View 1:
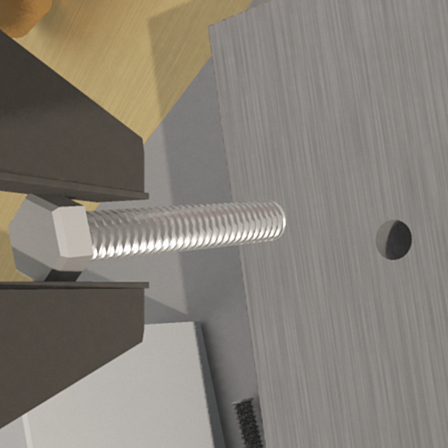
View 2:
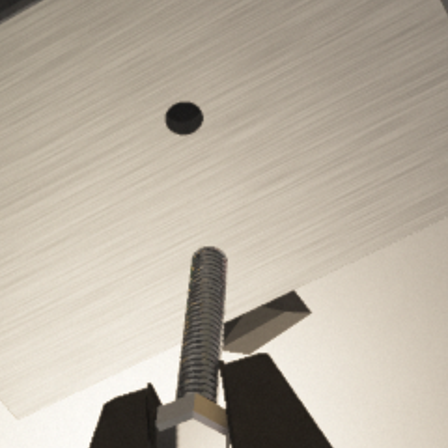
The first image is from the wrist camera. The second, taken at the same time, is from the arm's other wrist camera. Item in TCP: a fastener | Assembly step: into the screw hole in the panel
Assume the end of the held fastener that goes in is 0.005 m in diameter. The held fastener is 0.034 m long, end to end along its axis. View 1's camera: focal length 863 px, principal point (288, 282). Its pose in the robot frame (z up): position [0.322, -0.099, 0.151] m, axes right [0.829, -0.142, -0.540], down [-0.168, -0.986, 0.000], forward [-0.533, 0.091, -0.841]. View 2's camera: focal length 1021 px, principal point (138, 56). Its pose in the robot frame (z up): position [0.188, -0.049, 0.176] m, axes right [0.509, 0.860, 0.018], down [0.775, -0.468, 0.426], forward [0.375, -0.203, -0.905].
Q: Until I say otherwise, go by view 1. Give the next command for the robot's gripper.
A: Tilt the fastener's rear end 7° toward the top of the picture and 4° toward the viewer, pivoting on its tip. Move the fastener 1 mm toward the bottom of the picture and 2 mm away from the viewer. Then slide it straight in.
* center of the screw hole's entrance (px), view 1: (393, 239)
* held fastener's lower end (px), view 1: (271, 220)
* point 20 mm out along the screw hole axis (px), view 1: (330, 233)
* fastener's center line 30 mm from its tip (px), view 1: (71, 237)
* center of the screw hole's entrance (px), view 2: (184, 118)
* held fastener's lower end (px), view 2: (209, 260)
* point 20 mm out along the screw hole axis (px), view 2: (191, 182)
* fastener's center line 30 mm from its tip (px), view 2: (195, 419)
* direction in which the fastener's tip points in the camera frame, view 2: [0.12, -0.39, 0.92]
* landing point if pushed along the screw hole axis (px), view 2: (191, 125)
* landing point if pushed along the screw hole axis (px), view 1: (403, 234)
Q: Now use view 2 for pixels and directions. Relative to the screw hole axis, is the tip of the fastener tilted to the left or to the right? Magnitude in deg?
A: right, 7°
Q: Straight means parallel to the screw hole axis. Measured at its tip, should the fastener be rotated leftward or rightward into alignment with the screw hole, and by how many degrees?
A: Leftward, 7°
